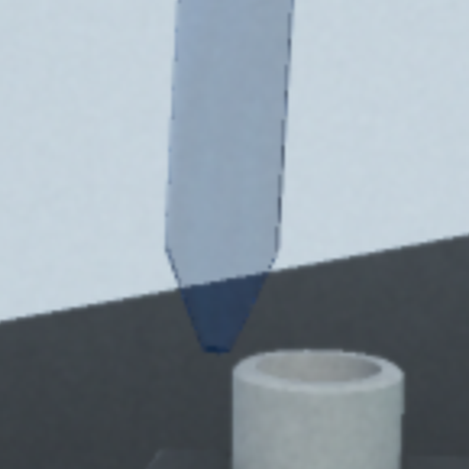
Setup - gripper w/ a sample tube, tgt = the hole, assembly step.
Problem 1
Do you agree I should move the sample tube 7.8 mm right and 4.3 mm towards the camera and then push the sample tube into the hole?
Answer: Yes. It's already straight, so go ahead.
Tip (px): (216, 350)
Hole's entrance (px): (318, 367)
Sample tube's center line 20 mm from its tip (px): (230, 90)
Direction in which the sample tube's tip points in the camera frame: [-0.06, 0.99, 0.14]
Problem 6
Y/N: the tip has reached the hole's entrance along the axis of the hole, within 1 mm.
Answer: Yes
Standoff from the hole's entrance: 0.2 mm
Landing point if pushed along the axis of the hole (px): (216, 352)
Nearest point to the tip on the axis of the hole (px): (318, 364)
